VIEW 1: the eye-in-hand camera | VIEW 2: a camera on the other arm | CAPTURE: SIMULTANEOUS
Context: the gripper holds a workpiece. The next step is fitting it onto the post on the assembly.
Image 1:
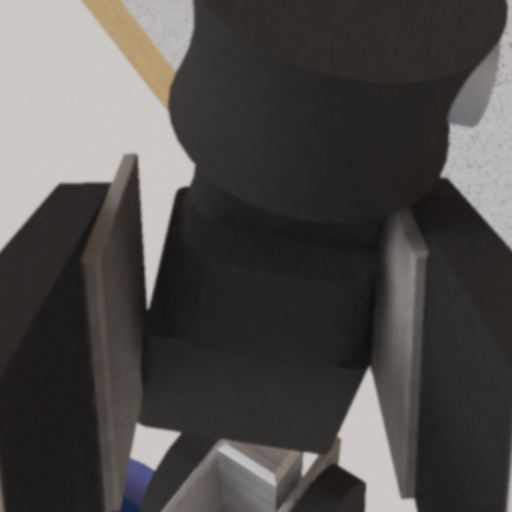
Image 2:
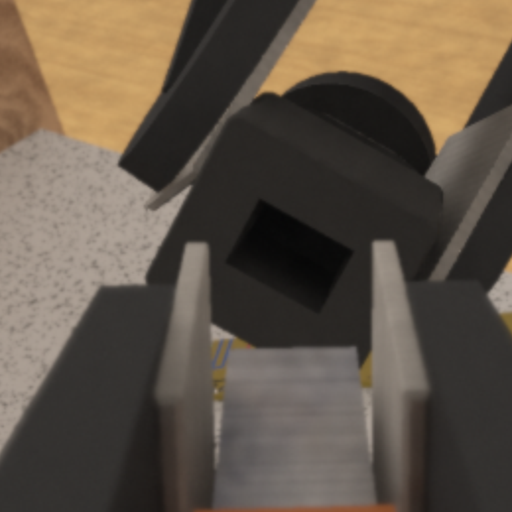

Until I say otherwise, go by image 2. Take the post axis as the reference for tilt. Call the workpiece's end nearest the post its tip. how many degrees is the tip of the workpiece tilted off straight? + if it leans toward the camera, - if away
+5°
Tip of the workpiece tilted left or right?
Left
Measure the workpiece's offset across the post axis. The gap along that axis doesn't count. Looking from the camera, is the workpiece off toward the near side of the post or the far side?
Near side
